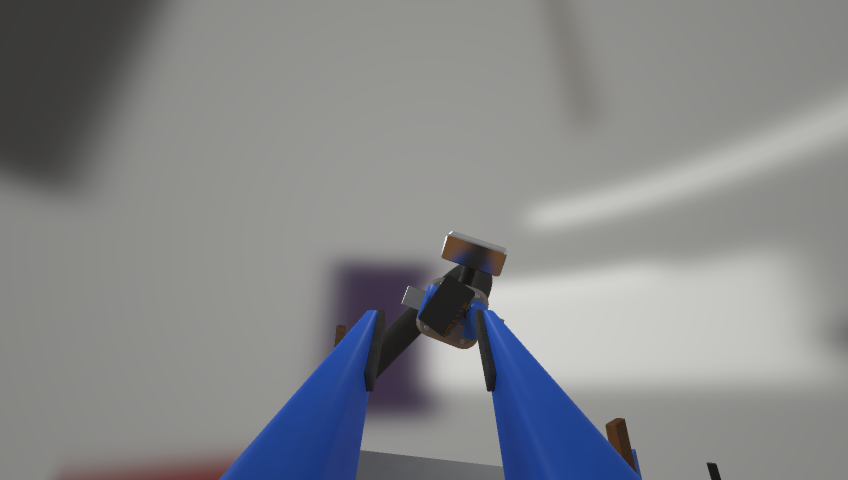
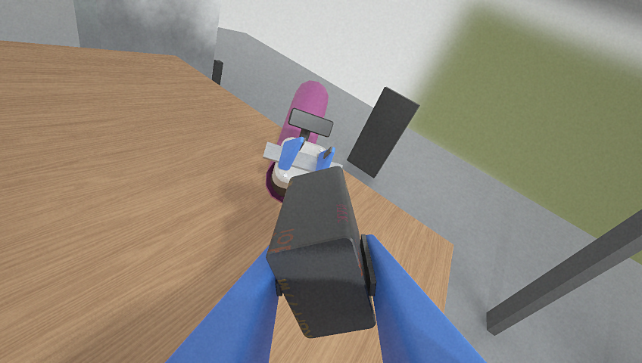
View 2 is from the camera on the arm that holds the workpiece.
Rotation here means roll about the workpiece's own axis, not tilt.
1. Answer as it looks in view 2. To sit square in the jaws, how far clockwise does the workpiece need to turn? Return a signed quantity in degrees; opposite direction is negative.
+15.2
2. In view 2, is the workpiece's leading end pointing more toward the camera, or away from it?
Away
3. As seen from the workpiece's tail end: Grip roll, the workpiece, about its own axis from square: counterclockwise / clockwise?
Counterclockwise
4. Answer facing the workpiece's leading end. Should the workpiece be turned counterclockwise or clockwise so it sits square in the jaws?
Counterclockwise
